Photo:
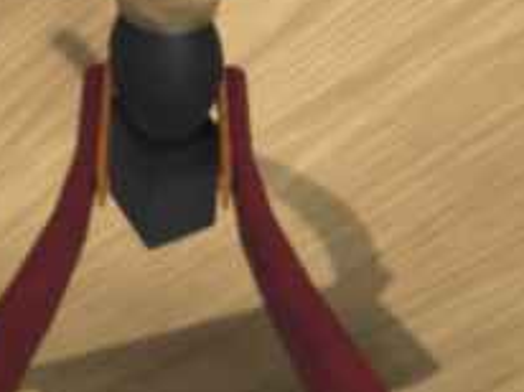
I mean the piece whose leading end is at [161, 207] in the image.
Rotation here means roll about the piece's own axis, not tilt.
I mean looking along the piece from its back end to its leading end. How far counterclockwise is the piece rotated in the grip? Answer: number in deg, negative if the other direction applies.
+29

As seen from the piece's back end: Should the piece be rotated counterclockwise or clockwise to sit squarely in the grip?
clockwise

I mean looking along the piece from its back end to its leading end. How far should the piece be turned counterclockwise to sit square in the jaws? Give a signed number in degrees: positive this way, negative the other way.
-29

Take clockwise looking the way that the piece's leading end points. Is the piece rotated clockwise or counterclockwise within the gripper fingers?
counterclockwise
